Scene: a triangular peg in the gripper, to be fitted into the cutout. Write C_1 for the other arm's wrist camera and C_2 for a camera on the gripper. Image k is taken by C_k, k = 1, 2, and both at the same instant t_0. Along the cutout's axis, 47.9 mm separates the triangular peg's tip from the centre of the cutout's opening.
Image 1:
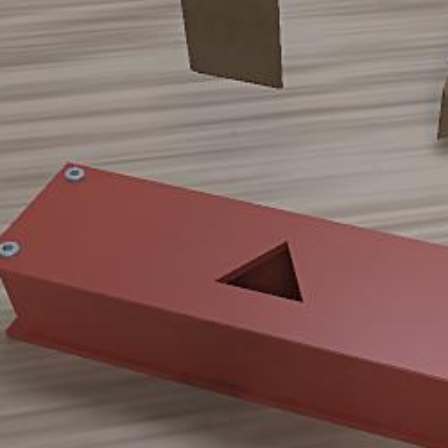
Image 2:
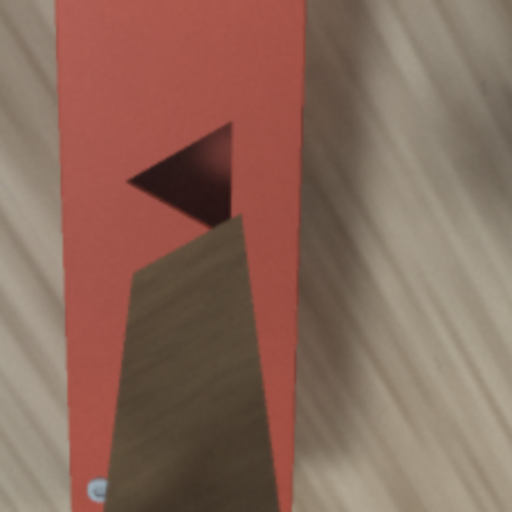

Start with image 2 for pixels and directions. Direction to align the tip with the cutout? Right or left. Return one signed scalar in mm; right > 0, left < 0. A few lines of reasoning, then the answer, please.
Tip at (204, 271), cutout at (196, 181)
Gap along the axis ≈ 47.9 mm
Pushed straight in, it lands at (201, 184)
Its miss has a component of 5.6 px right
Scale that way ≈ 5.94 px/mm
Offset = 5.6 / 5.94 = 0.9 mm
Final answer: -0.9
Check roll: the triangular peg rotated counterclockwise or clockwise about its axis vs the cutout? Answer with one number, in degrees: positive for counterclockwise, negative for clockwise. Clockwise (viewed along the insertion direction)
0
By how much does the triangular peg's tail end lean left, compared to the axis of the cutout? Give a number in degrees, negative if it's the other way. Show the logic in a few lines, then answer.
Tip at (204, 271)
50 mm back along its center line: (209, 420)
If it were straight, that would be at (209, 420)
The difference has a component of 0.0 px right
At about 9.72 px/mm, that's 0.0 / 9.72 = 0.0 mm
Its tail end leans asin(0.0 / 50) = 0° that way
Final answer: 0
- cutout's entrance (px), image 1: (268, 274)
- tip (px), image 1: (247, 68)
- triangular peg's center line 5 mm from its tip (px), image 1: (245, 40)
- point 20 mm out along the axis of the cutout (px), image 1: (262, 199)
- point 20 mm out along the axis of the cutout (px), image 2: (196, 213)
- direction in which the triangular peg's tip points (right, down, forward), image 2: [0.00, -0.34, 0.94]
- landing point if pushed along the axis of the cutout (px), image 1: (264, 276)
